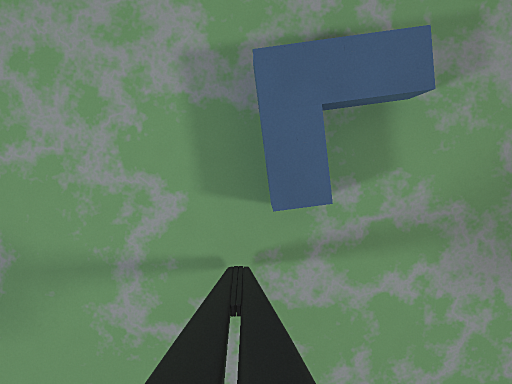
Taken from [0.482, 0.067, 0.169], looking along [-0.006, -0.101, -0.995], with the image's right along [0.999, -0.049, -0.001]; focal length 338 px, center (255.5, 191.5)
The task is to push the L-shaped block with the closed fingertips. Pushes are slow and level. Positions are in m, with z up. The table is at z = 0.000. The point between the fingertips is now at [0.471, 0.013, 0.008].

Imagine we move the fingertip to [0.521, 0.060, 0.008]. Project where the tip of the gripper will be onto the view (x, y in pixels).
[337, 169]

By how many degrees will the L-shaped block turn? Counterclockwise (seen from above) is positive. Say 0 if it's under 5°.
13

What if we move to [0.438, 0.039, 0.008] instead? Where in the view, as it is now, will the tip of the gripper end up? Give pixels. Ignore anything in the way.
[168, 220]
